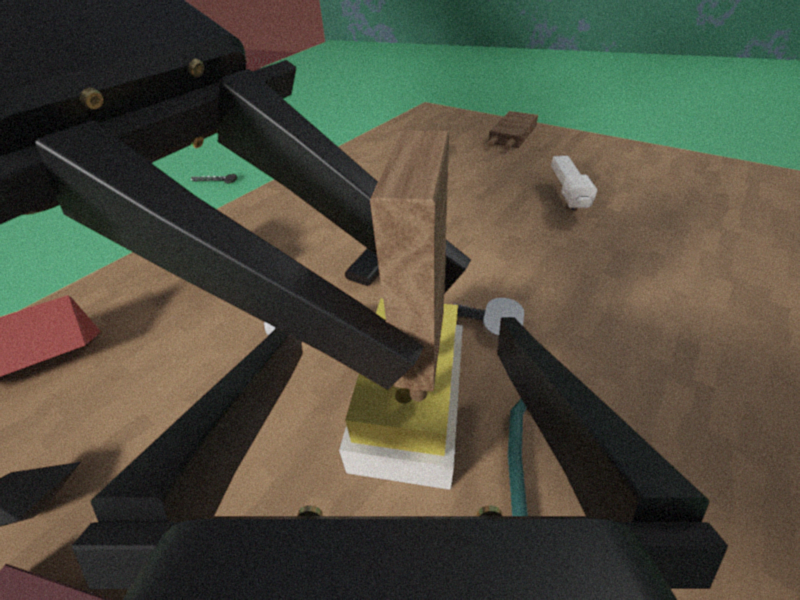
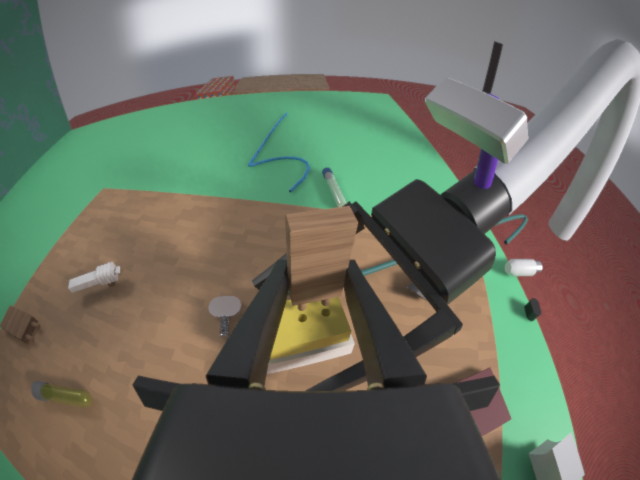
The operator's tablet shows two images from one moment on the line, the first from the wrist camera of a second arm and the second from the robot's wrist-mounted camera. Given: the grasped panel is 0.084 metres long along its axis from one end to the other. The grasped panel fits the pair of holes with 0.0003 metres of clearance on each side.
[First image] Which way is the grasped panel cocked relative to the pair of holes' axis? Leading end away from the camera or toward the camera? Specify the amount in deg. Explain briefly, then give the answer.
If it were straight, the grasped panel would be seen about 35° from end-on
It's seen about 34° from end-on
Its top leans 35 - 34 = 1° toward the camera, so its leading end points away from the camera
So: Away, 1°
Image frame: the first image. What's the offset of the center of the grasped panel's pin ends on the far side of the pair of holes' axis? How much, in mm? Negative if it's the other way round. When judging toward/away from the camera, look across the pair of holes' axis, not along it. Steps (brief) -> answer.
The first image: leading end at (422, 374), pair of holes at (407, 376)
The second image: leading end at (313, 305), pair of holes at (314, 315)
Let g be the gap along the axis, d the offset away from the first image's camera, and s the offset to the right in the first image
s ≈ 5.6 mm
In the first image it looks 0.6 mm out along the axis: 0.57 g + 0.82 d - 0.03 s = 0.6
In the second image it looks 7.2 mm out along the axis: 0.47 g - 0.37 d + 0.8 s = 7.2
Solving: g = 4.2 mm, d = -2.0 mm
So: -2.0
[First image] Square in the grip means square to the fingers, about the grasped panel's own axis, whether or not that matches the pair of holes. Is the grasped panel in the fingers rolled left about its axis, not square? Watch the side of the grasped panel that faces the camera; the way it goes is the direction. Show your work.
Across its leading end, its midline runs from (414, 373) to (429, 375)
Square in the fingers, that would run from (414, 371) to (429, 376)
So it's rolled about 15° right
So: No
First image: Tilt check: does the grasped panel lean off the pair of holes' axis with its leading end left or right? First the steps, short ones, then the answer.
Leading end at (422, 374)
50 mm back along its center line: (418, 274)
If it were straight, that would be at (423, 271)
The difference has a component of 4.7 px left
At about 3.5 px/mm, that's 4.7 / 3.5 = 1.3 mm
Its top leans asin(1.3 / 50) = 1° that way, so its leading end points right
So: Right
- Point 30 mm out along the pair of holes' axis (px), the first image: (405, 323)
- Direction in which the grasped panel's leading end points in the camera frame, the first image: [0.06, 0.70, 0.71]
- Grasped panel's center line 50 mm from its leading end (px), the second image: (317, 261)
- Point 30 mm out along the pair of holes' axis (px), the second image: (314, 292)
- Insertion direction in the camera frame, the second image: [-0.02, 0.67, 0.74]
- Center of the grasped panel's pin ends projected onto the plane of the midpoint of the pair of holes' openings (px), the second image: (313, 308)
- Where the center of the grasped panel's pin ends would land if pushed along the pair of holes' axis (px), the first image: (421, 380)
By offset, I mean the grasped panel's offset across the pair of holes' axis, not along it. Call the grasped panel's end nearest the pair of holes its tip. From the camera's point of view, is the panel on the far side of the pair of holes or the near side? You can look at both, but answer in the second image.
The far side
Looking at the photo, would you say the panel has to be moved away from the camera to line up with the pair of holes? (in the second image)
No
